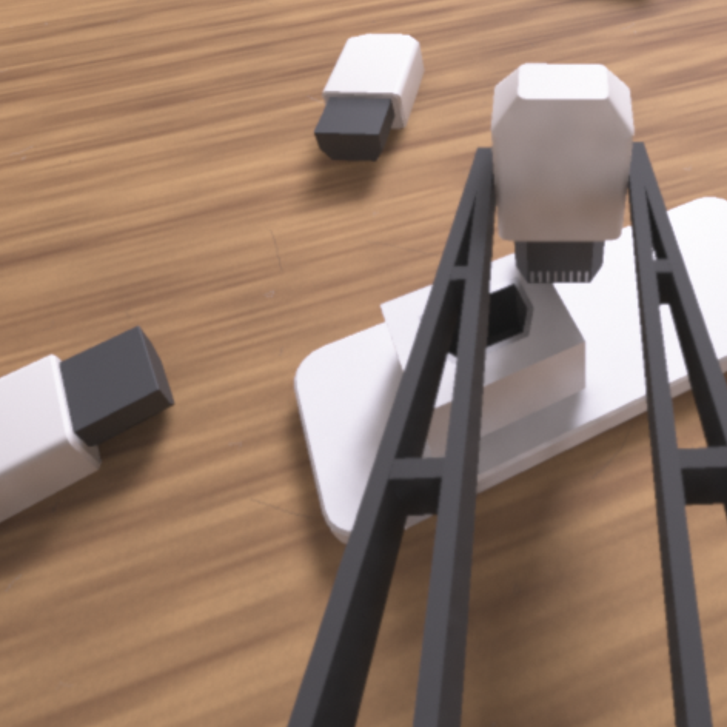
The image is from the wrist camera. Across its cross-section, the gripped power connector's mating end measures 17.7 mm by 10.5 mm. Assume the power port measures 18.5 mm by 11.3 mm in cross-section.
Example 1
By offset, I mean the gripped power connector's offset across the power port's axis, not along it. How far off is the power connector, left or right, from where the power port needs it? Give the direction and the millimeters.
16.4 mm right

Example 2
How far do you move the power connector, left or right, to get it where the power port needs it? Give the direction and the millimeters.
16.4 mm left

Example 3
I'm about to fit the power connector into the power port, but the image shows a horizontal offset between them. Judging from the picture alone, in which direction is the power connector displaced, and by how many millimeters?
Right, 16.4 mm.

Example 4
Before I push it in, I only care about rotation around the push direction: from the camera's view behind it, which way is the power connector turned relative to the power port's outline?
Clockwise

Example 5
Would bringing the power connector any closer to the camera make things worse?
No

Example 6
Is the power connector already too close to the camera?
No

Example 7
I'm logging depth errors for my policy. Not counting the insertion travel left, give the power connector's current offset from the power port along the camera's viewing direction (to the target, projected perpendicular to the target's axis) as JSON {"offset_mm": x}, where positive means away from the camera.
{"offset_mm": 10.6}

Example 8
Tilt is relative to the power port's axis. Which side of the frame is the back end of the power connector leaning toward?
Right

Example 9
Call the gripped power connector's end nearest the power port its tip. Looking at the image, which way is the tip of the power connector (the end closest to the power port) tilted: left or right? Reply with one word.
left
